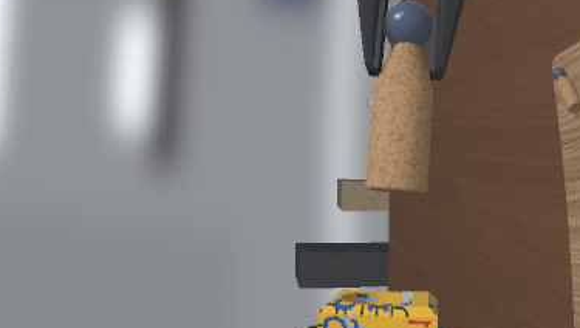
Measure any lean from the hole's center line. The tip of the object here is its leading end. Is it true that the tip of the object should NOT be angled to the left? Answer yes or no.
yes
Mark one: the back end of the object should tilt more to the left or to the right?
left
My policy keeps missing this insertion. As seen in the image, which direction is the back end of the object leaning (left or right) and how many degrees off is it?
Right, 4 degrees
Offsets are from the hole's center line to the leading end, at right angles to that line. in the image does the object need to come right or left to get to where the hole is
left
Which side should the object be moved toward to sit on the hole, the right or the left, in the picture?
left
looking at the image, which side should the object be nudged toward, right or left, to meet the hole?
left
